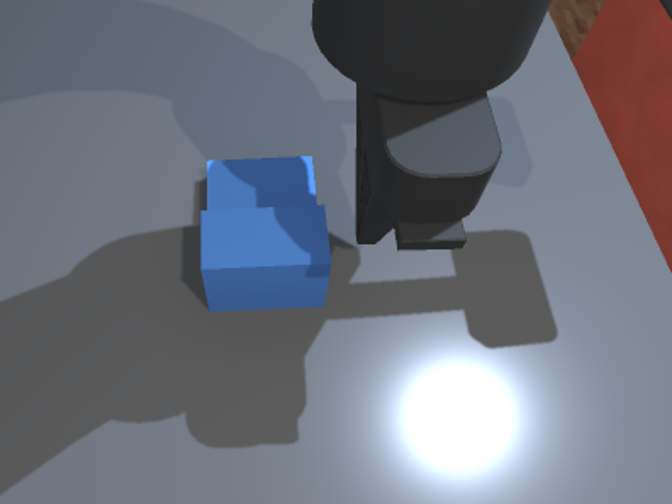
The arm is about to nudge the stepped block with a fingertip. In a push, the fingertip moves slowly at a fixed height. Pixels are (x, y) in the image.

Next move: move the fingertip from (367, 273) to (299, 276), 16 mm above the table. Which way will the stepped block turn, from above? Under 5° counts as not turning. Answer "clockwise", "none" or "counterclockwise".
clockwise
